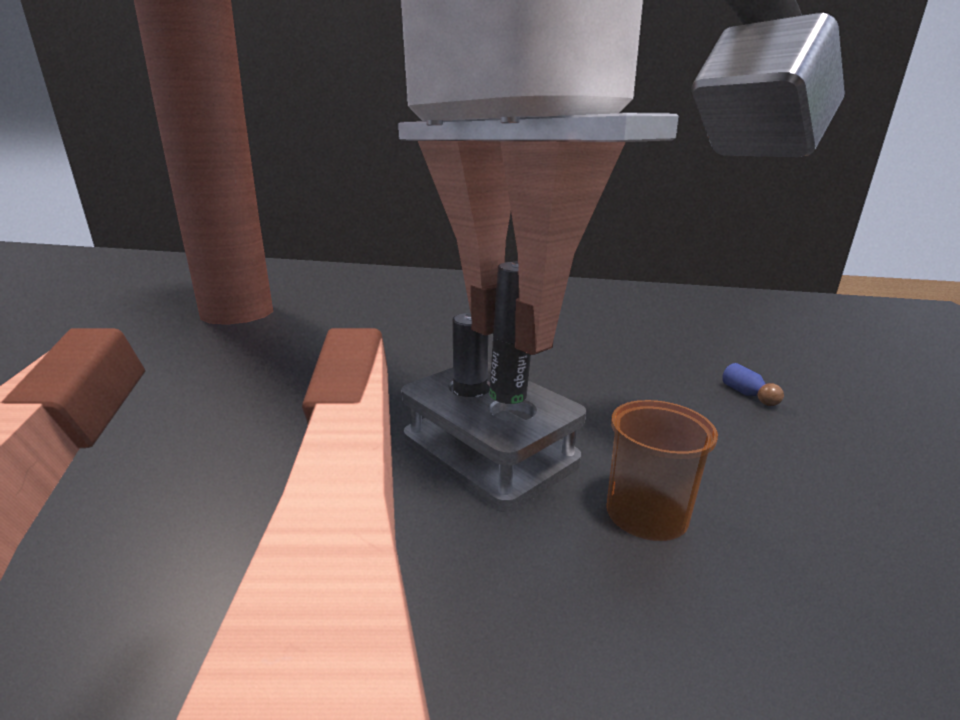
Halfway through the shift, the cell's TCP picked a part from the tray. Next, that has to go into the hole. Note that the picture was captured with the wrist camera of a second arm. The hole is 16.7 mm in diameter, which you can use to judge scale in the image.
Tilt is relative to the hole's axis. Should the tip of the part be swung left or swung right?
It should be swung right.

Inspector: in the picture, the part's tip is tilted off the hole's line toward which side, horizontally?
Left

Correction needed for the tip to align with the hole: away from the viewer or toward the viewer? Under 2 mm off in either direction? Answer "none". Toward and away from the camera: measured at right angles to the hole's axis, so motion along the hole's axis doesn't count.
none

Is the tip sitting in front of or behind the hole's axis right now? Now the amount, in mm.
0.8 mm behind
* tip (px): [507, 395]
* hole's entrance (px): [513, 409]
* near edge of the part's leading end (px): [507, 404]
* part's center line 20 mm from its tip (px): [511, 347]
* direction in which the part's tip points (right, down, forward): [-0.05, 0.91, 0.41]
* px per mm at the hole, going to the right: 2.6
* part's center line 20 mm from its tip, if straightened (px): [509, 347]
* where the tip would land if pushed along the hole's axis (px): [507, 407]
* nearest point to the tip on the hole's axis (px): [513, 396]
